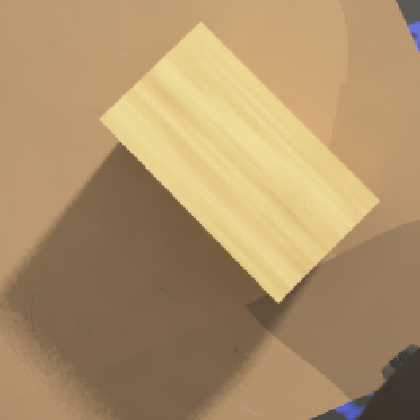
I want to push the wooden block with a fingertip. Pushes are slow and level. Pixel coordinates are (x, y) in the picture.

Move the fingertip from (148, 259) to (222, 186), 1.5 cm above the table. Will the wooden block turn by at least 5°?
No
